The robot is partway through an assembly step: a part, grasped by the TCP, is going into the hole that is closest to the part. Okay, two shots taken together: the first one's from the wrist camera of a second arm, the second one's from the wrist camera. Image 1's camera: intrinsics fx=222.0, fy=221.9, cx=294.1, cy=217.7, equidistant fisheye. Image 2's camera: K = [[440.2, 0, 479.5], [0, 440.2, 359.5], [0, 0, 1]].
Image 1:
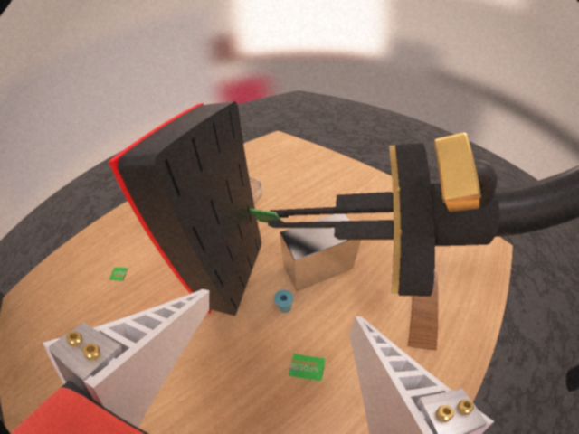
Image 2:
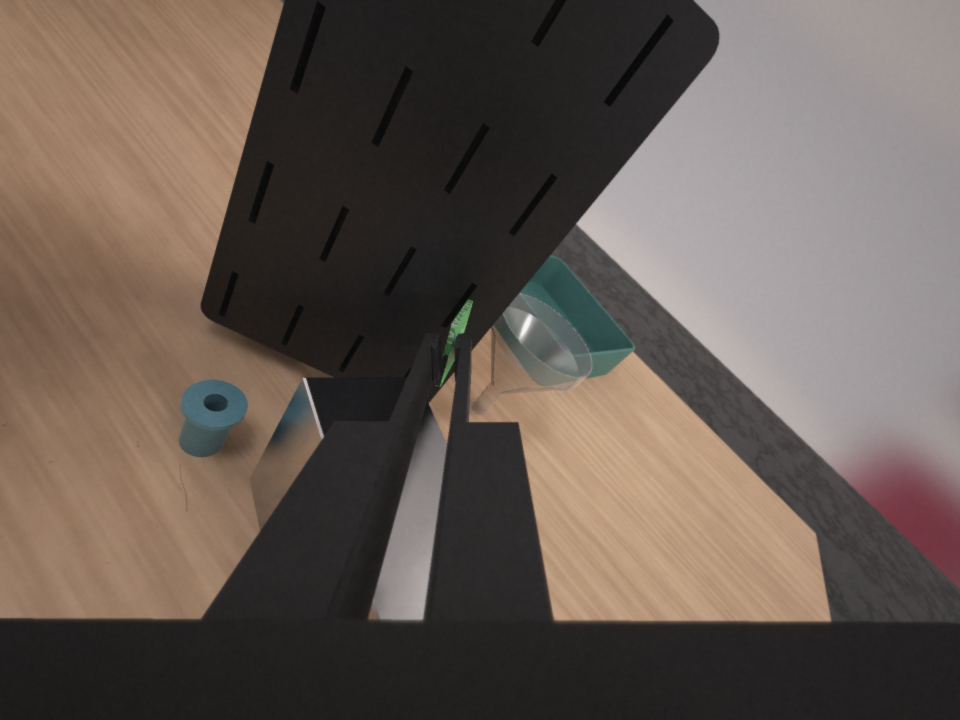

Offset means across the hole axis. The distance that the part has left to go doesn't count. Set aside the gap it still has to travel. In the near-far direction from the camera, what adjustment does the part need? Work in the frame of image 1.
Move it nearer the camera.

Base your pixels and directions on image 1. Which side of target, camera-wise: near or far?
Far.

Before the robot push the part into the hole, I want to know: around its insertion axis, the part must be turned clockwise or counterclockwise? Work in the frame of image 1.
Clockwise

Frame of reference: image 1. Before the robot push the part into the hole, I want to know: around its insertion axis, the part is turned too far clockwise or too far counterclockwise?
Too far counterclockwise

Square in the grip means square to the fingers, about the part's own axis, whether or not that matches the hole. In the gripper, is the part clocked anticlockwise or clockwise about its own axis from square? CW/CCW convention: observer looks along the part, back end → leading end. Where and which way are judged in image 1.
clockwise

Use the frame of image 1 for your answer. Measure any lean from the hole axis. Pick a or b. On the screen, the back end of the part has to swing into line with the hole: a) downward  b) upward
b

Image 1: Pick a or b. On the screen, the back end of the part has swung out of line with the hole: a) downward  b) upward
a

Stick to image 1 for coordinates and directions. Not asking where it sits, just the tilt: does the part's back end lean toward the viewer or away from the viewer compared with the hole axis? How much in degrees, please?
toward, 17 deg

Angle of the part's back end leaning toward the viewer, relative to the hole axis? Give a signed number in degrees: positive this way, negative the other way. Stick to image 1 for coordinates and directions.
17
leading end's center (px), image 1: (254, 215)
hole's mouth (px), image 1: (249, 214)
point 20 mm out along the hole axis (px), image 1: (267, 216)
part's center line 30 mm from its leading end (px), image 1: (278, 219)
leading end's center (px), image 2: (463, 326)
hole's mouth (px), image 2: (458, 306)
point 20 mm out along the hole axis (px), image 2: (454, 335)
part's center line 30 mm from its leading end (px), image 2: (446, 354)
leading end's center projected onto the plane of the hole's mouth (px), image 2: (463, 322)
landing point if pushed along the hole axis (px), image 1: (252, 214)
